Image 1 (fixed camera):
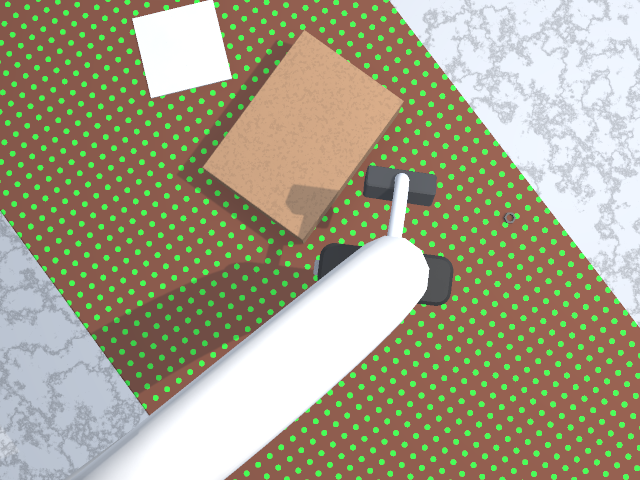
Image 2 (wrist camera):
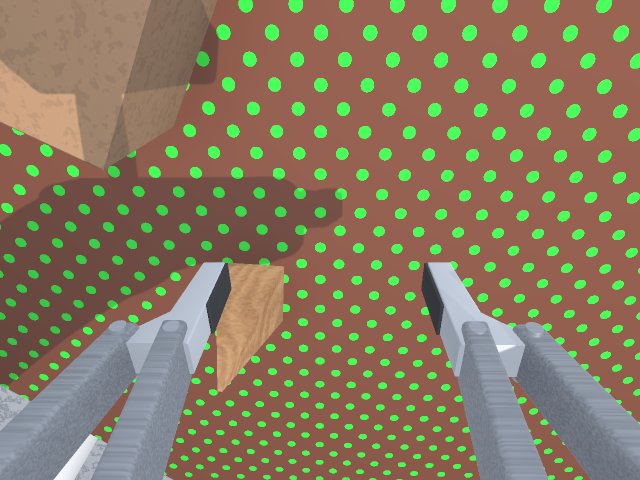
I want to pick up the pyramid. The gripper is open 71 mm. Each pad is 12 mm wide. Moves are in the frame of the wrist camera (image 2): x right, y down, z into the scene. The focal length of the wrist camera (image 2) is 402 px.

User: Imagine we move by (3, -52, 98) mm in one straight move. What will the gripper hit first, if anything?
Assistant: The table

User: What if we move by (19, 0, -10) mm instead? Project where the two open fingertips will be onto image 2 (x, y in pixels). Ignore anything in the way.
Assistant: (279, 278) and (487, 278)

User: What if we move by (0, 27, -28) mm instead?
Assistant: (208, 374) and (447, 376)

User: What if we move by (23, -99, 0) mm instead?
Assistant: (292, 10) and (486, 5)

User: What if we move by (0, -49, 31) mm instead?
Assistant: (245, 160) and (404, 159)
